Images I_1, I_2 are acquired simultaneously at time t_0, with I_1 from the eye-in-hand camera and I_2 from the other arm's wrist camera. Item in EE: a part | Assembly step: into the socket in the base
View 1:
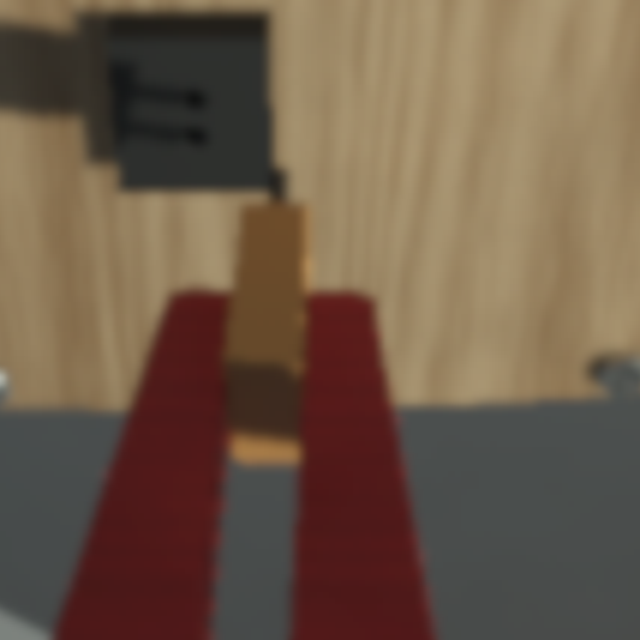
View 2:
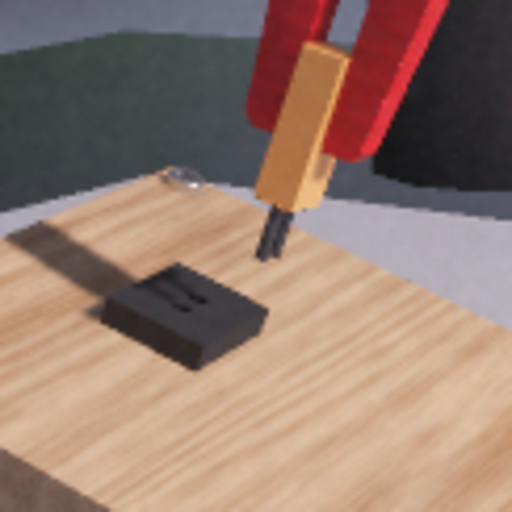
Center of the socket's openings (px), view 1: [192, 119]
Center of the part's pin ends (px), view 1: [281, 197]
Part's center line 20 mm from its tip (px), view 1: [271, 331]
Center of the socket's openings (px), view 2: [190, 302]
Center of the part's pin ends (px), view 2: [266, 258]
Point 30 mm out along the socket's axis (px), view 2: [253, 115]
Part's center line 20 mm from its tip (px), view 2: [312, 124]
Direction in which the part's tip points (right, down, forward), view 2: [-0.29, 0.92, 0.25]
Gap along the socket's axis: 11 mm
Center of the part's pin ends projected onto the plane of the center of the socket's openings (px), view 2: [242, 327]
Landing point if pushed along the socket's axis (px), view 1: [278, 115]

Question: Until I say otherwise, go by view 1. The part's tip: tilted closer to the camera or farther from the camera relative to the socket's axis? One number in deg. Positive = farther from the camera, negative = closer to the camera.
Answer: 10

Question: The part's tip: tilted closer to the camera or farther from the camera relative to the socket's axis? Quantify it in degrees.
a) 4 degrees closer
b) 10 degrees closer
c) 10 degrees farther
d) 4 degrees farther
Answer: c

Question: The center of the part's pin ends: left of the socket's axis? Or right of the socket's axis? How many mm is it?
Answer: 9 mm right

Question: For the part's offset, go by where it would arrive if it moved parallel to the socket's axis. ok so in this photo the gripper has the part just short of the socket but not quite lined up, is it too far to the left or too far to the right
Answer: too far to the right

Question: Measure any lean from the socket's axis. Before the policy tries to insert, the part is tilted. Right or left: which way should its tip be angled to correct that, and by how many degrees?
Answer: Left, 4 degrees

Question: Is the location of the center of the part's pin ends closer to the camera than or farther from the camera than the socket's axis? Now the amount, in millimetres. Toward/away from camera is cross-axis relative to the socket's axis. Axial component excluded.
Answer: 1 mm closer
